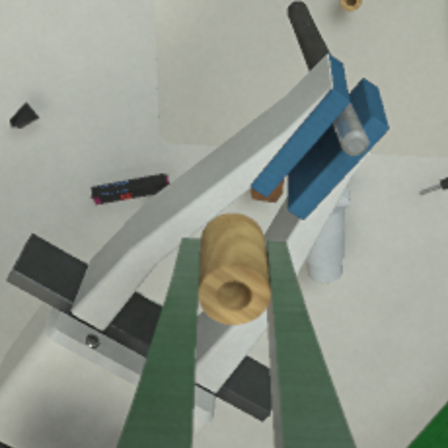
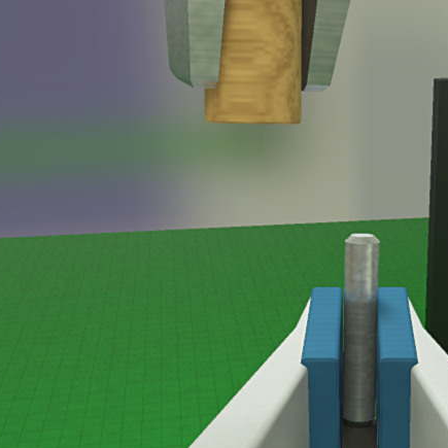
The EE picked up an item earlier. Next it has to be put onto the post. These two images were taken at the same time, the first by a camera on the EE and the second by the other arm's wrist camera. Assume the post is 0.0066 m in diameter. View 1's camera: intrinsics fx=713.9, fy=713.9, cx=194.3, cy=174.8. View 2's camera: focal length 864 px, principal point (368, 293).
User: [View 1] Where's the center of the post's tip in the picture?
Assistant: (356, 145)

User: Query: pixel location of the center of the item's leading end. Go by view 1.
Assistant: (232, 240)

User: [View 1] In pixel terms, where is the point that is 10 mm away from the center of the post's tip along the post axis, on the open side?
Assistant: (363, 162)

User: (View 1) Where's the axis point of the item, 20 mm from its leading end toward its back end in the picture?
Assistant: (234, 290)

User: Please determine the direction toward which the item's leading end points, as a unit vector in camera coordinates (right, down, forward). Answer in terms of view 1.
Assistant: [0.03, -0.43, 0.90]

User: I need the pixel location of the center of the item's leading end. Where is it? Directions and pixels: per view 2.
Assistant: (253, 122)

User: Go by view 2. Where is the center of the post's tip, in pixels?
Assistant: (362, 235)

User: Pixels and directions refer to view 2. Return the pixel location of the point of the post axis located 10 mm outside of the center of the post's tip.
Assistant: (363, 182)

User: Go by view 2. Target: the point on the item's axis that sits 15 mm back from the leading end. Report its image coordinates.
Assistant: (252, 20)

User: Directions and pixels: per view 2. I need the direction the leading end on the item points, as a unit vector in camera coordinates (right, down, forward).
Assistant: [-0.02, 0.98, 0.21]

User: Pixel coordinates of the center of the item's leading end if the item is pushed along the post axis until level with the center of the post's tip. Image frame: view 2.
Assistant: (254, 260)

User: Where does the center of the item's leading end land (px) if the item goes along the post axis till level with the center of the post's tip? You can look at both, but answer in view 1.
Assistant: (230, 197)

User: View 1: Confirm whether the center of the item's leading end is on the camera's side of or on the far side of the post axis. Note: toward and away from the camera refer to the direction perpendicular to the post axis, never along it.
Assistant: Far side

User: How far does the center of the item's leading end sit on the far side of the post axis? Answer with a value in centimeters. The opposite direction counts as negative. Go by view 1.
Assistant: 0.68

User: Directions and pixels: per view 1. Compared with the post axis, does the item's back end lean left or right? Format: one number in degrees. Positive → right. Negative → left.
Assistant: 0
